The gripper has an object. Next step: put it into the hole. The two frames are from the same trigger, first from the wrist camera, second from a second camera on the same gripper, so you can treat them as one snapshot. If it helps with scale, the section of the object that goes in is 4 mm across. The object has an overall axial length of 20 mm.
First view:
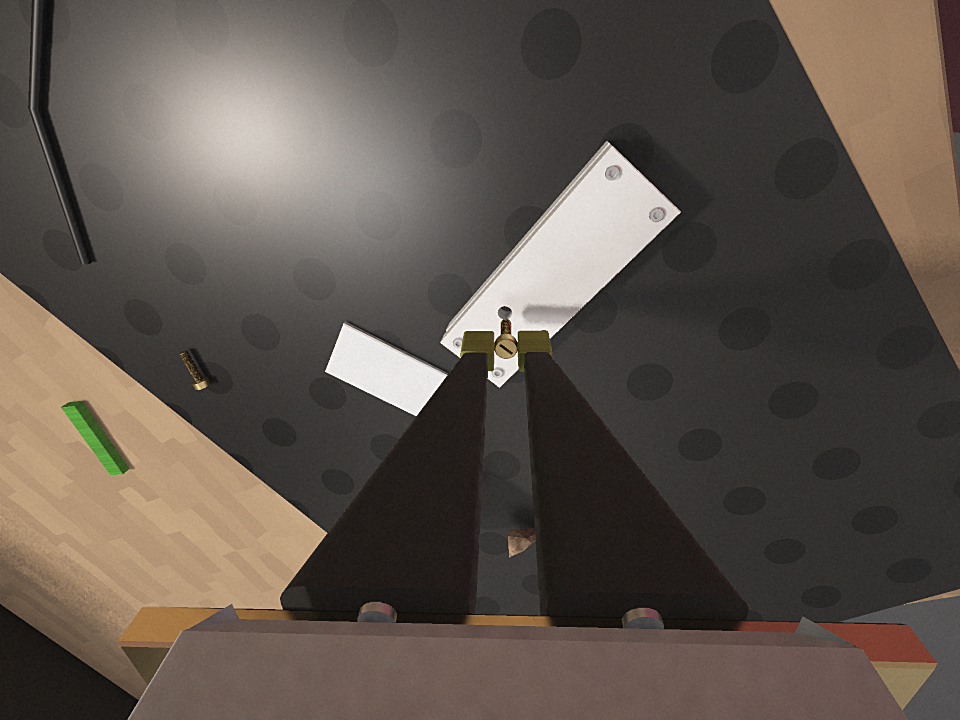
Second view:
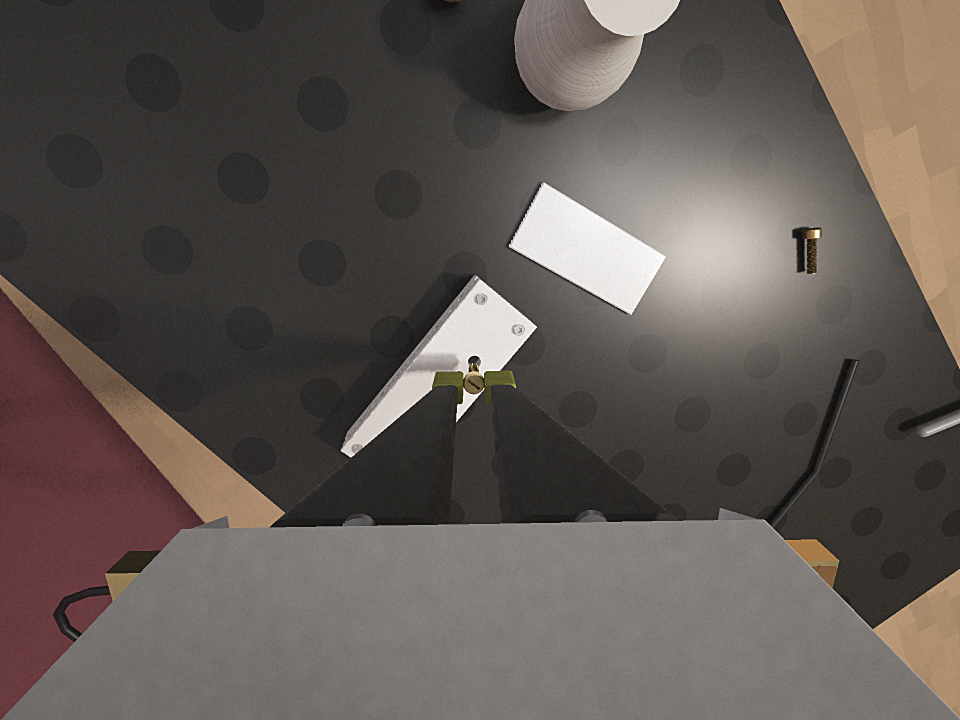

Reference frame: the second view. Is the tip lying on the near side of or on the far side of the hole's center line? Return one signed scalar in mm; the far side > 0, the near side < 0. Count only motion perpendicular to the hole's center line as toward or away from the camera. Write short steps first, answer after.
The second view: tip at (473, 368), hole at (474, 362)
The first view: tip at (505, 323), hole at (504, 312)
Let g be the gap along the axis, d the offset away from the second view's camera, and s the offset to the right in the second view
s ≈ -1.1 mm
In the second view it looks 2.1 mm out along the axis: 0.3 g + 0.96 d + 0.01 s = 2.1
In the first view it looks 3.6 mm out along the axis: 0.41 g - 0.79 d + 0.46 s = 3.6
Solving: g = 8.9 mm, d = -0.6 mm
Answer: -0.6
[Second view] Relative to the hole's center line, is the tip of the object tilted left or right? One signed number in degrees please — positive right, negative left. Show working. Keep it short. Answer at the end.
Tip at (473, 368)
20 mm back along its center line: (473, 384)
If it were straight, that would be at (479, 384)
The difference has a component of 5.2 px left
At about 2.82 px/mm, that's 5.2 / 2.82 = 1.8 mm
Its back end leans asin(1.8 / 20) = 5° that way, so its tip points right
Answer: 5
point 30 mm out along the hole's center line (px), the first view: (496, 350)
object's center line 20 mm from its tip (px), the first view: (506, 349)
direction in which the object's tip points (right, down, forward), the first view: [0.04, -0.49, 0.87]
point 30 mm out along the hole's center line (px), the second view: (482, 385)
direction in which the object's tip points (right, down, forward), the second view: [-0.02, -0.28, 0.96]
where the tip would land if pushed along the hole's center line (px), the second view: (471, 361)
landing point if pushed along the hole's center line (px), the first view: (508, 313)
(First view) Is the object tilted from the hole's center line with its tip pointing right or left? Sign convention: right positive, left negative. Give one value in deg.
-5
